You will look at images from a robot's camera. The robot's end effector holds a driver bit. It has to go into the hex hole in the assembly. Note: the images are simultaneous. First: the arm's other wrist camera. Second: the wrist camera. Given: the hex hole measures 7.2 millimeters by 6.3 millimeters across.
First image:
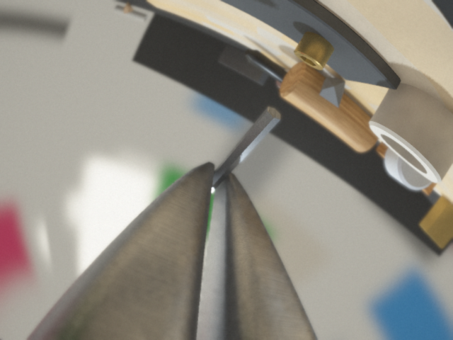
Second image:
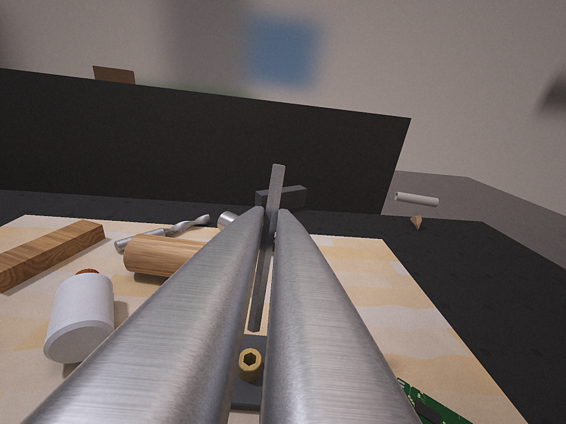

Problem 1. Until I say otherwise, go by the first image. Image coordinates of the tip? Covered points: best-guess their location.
(274, 112)
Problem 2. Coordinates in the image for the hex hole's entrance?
(307, 60)
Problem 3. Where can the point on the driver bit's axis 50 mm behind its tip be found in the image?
(215, 179)
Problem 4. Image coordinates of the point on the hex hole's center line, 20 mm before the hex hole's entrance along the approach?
(280, 105)
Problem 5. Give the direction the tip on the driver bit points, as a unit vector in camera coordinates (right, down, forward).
[0.47, -0.52, -0.71]
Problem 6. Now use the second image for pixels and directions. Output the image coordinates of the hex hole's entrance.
(249, 358)
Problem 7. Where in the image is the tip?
(253, 329)
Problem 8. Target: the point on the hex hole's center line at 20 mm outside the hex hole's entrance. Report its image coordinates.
(252, 332)
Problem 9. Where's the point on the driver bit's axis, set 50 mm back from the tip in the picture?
(269, 224)
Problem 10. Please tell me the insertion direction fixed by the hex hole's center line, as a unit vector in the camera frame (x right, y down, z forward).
[-0.11, 0.90, 0.43]
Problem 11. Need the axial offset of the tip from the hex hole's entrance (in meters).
0.0232 m
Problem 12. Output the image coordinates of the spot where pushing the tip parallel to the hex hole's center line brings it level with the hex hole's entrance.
(250, 360)
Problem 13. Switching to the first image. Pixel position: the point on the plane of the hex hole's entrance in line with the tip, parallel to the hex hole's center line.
(307, 59)
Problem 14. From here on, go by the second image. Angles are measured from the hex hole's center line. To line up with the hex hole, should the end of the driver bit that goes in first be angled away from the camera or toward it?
away
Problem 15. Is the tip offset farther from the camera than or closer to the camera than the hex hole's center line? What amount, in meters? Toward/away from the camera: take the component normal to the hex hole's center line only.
closer, 0.0006 m
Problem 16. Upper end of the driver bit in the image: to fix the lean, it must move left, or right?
left
